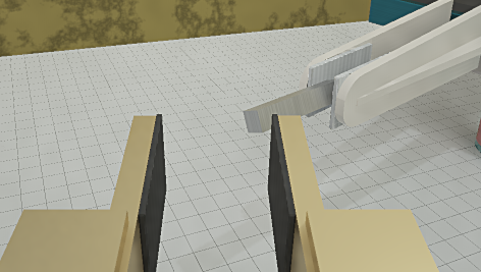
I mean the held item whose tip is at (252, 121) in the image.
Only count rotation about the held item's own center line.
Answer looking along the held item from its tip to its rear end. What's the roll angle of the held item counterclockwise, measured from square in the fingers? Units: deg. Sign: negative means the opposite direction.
+25
